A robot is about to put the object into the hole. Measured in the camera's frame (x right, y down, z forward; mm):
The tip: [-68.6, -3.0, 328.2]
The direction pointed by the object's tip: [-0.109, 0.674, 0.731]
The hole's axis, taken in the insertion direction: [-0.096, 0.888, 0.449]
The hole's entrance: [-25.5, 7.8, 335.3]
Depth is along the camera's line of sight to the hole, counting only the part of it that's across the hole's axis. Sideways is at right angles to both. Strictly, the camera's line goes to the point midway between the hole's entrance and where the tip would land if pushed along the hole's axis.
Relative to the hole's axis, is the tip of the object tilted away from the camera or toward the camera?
away
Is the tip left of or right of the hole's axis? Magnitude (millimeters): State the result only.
left, 44.1 mm
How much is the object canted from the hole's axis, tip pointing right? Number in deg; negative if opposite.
+1
